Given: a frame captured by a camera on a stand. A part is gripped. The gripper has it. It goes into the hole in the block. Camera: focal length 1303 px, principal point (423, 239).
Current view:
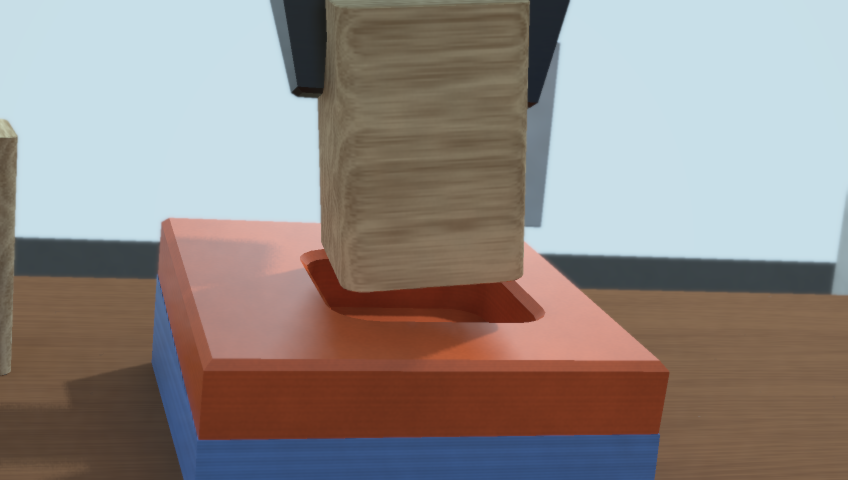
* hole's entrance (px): (418, 283)
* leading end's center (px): (418, 257)
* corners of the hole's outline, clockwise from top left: (302, 250), (482, 255), (547, 320), (341, 317)
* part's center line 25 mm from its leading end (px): (418, 156)
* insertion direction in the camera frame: [-0.11, 0.95, 0.28]
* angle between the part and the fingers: 20°
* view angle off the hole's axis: 72°
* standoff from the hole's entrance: 9 mm
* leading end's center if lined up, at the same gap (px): (422, 250)
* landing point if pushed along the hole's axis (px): (414, 291)
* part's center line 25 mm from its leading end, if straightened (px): (430, 156)
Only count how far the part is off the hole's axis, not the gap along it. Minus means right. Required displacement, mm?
-1 mm
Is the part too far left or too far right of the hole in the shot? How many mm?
Left, 1 mm
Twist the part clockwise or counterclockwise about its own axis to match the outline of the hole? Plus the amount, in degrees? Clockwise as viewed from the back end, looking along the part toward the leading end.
3° counterclockwise
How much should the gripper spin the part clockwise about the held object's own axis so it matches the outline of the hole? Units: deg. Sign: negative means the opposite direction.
-3
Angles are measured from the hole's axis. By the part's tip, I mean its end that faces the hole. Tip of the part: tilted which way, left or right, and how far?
7° to the right
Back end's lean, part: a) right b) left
b
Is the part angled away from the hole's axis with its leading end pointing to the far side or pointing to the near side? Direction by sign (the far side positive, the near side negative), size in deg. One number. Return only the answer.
2
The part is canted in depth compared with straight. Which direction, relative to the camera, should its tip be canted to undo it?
Toward the camera
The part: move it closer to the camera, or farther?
Farther
